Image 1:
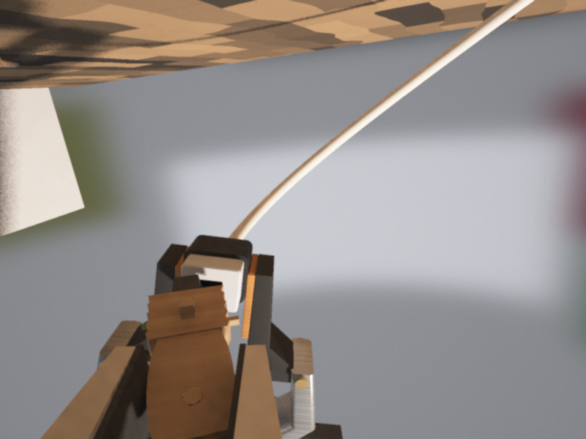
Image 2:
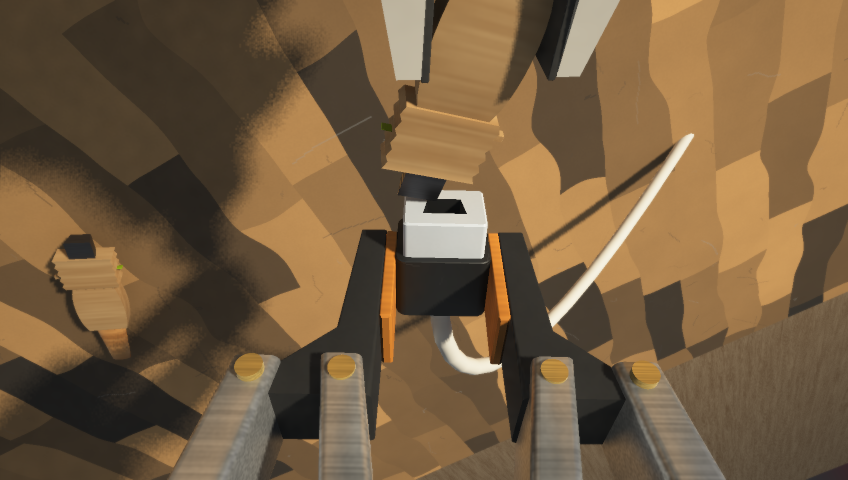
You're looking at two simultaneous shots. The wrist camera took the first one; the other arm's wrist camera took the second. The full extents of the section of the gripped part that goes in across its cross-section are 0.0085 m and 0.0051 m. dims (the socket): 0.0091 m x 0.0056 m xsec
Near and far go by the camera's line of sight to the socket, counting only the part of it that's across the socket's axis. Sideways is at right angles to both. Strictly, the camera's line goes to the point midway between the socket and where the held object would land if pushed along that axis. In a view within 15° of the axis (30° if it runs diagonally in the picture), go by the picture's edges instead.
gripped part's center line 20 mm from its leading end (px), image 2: (448, 114)
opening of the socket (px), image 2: (444, 206)
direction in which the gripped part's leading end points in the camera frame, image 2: [-0.30, 0.61, 0.73]
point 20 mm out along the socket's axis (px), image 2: (449, 115)
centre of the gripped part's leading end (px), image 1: (186, 282)
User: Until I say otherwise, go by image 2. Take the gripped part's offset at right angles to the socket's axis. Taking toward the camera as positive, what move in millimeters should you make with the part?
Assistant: 2.3 mm
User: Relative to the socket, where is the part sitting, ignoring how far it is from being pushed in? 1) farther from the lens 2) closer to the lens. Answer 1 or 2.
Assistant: 1
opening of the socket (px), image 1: (209, 289)
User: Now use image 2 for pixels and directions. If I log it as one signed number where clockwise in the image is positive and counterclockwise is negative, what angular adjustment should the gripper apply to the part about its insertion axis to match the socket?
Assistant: 7°
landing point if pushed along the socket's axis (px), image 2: (415, 199)
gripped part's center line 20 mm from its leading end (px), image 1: (190, 335)
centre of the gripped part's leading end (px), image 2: (416, 189)
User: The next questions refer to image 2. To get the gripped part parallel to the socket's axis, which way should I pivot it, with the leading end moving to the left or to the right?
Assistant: right
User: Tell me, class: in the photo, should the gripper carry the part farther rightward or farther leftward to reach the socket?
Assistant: It should carry it farther rightward.
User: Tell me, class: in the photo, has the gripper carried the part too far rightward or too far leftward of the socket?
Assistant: It has carried it too far leftward.
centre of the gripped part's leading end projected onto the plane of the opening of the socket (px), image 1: (188, 279)
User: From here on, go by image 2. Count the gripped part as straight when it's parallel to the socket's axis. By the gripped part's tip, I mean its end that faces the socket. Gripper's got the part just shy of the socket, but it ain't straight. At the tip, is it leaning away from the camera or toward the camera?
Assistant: Away
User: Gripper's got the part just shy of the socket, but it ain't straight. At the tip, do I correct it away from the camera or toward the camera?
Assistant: Toward
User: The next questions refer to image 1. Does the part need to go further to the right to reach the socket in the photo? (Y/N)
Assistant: Y
